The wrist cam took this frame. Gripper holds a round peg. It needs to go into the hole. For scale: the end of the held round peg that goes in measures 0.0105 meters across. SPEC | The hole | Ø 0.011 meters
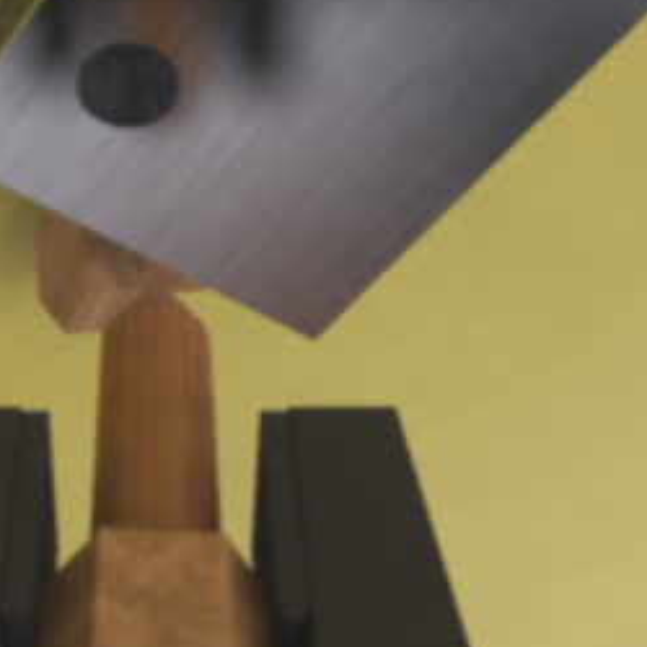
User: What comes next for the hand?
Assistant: Move the round peg 3.3 mm left and 15.5 mm closer to the camera. Then push it straight in.
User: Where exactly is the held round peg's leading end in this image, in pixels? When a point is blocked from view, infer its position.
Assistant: (156, 292)
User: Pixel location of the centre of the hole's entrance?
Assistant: (127, 86)
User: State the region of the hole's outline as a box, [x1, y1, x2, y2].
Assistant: [75, 42, 180, 128]
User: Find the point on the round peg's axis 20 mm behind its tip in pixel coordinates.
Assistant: (155, 478)
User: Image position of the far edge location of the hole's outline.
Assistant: (127, 128)
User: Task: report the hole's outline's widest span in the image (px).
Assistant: 105
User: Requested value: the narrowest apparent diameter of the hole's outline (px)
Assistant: 85
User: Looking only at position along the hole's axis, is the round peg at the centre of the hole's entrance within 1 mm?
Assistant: No
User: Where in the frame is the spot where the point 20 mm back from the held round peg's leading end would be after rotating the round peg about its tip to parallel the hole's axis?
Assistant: (155, 480)
